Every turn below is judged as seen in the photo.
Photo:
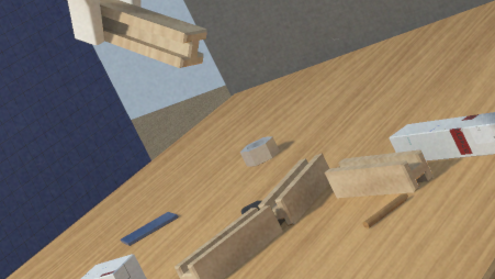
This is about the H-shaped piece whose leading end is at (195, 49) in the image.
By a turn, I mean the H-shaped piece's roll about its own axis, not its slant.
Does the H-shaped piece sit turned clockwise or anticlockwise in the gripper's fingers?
Clockwise
